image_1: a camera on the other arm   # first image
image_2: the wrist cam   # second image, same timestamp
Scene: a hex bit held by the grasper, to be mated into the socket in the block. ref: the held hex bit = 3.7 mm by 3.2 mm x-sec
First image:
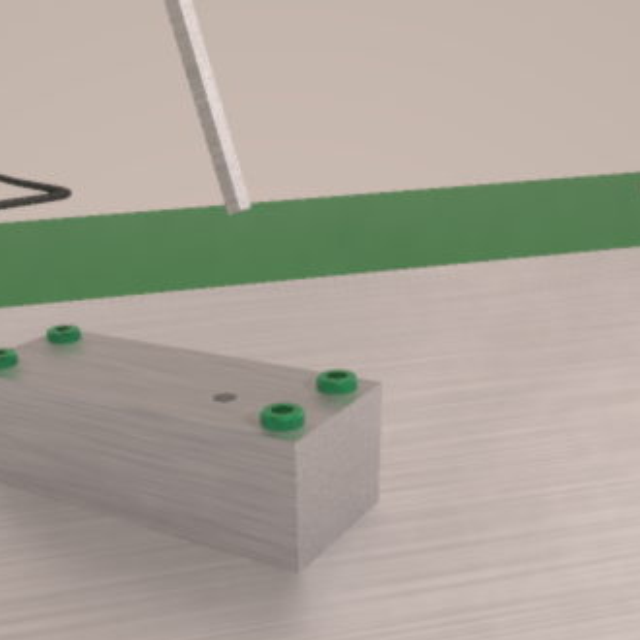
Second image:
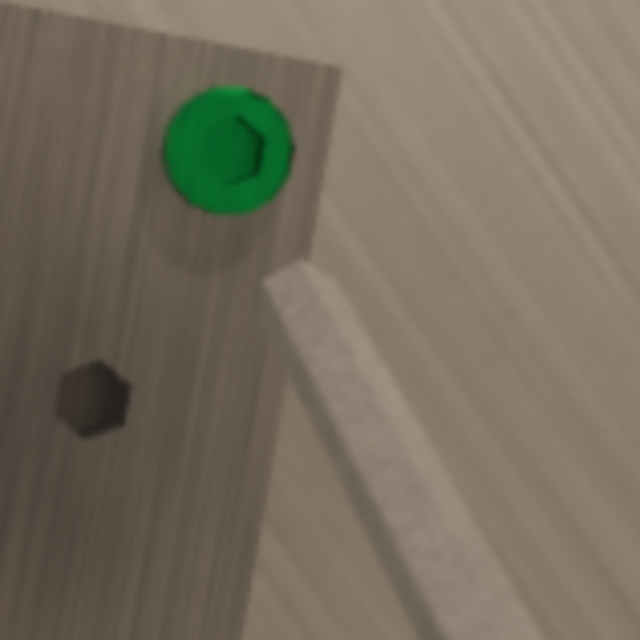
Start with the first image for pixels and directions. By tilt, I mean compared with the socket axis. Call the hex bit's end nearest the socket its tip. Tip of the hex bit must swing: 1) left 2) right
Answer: 1
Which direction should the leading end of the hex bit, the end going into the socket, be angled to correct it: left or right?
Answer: left
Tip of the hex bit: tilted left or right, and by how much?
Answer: Right by 14°
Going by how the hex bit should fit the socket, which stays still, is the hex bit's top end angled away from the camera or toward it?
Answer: The top end is angled 10 degrees away from the camera.
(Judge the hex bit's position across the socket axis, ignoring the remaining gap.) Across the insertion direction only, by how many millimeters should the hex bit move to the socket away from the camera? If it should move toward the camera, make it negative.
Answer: +6.6 mm
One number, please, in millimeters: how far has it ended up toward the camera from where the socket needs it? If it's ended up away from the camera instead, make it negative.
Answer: +6.6 mm
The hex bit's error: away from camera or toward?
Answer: Toward the camera.
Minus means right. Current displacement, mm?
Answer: -4.1 mm
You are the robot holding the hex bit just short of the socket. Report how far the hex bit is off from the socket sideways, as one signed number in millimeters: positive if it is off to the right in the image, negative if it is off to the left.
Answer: +4.1 mm
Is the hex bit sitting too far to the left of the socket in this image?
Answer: No
